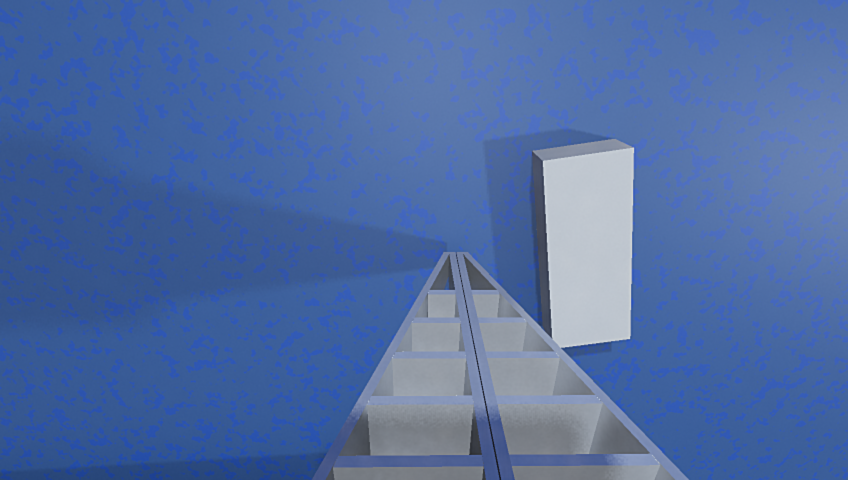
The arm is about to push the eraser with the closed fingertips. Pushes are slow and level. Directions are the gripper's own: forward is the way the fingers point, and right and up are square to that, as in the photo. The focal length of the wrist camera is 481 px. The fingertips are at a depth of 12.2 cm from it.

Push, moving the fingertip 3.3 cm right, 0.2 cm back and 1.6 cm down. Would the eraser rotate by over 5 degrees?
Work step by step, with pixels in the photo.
The push goes from (455, 263) to (576, 316).
In the photo, it goes mostly right.
The center of mass is at (582, 247).
The push's line passes below the center of mass.
Pushing right, below the center of mass, turns it counterclockwise.
Answer: Yes

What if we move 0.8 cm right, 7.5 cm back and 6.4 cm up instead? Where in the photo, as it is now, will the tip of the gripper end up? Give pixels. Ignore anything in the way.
(745, 7)

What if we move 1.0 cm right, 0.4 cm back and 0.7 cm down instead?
(494, 294)

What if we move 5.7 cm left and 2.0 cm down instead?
(242, 324)
